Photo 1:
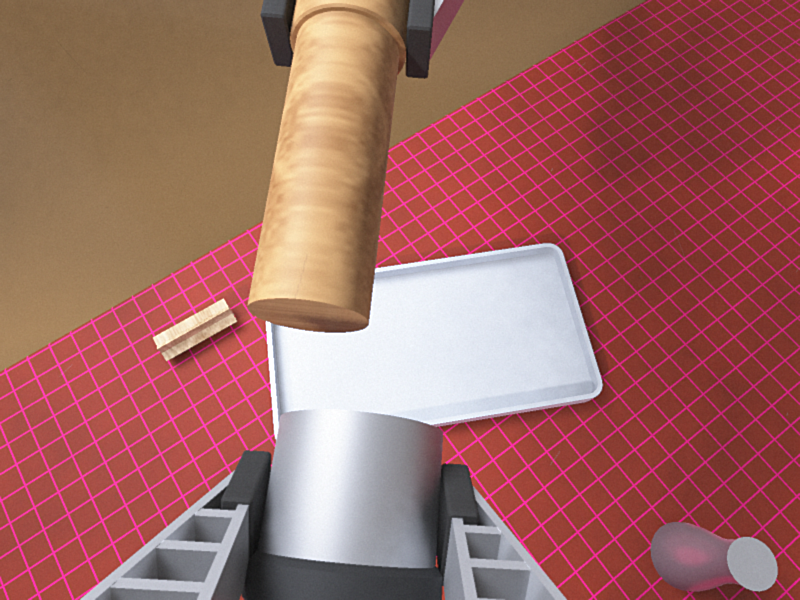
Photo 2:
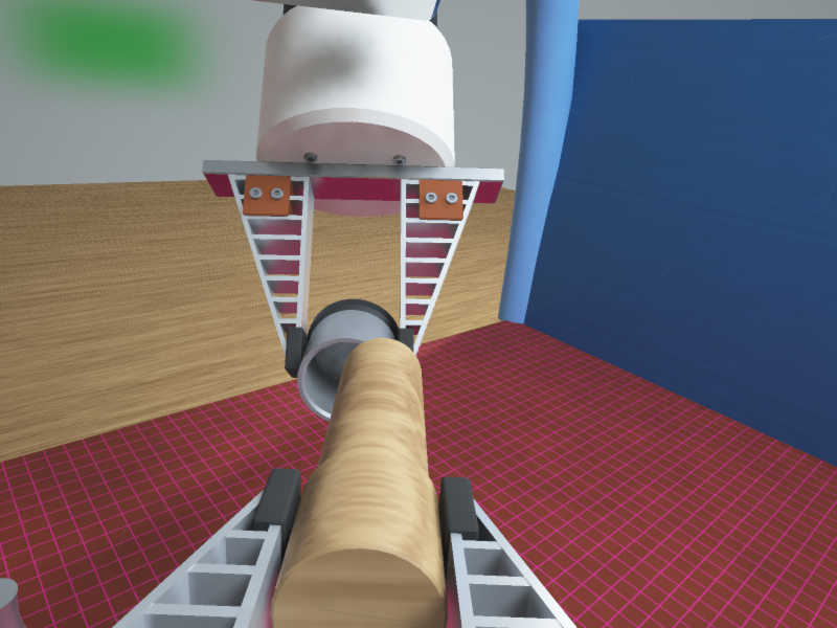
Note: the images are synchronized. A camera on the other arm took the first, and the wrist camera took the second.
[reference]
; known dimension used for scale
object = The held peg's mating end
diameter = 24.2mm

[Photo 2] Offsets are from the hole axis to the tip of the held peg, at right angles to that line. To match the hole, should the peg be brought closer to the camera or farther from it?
Farther
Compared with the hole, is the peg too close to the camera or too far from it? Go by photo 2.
Too close
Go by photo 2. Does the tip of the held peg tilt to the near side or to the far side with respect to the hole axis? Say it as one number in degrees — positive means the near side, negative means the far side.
-5
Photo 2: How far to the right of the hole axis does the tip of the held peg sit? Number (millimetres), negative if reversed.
11.0
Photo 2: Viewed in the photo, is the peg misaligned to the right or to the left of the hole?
Right
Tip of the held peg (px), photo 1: (309, 317)
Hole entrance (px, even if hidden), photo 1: (362, 427)
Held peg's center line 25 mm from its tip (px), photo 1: (325, 205)
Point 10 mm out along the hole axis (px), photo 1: (367, 380)
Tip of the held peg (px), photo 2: (382, 374)
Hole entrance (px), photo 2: (346, 382)
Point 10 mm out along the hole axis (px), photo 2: (344, 398)
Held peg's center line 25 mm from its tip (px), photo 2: (378, 412)
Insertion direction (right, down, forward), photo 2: [-0.02, -0.38, 0.92]
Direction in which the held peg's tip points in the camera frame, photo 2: [-0.02, -0.30, 0.95]
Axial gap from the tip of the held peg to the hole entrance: 18.3 mm
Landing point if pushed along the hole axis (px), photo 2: (384, 348)
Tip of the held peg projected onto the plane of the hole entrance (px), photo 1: (294, 408)
